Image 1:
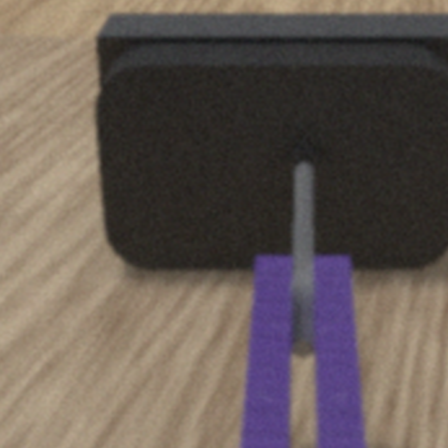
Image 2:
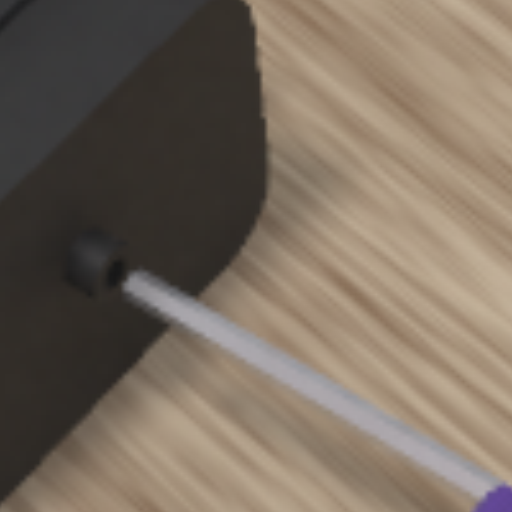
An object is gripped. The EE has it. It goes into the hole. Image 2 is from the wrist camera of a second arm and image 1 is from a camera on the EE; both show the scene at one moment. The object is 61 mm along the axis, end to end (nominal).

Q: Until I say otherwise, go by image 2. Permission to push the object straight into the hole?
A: Yes. It's lined up and straight, so guide it straight in.
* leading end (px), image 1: (304, 170)
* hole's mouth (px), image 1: (303, 166)
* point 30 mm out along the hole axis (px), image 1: (304, 238)
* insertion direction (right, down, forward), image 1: [0.00, -0.40, 0.92]
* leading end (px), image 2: (132, 282)
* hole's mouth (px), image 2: (115, 273)
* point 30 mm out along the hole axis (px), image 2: (359, 416)
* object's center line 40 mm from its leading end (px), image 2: (462, 477)
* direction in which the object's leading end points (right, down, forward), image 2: [-0.81, -0.47, 0.33]
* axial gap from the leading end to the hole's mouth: 2.2 mm
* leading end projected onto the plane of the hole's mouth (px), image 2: (114, 272)
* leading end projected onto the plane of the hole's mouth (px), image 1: (303, 165)
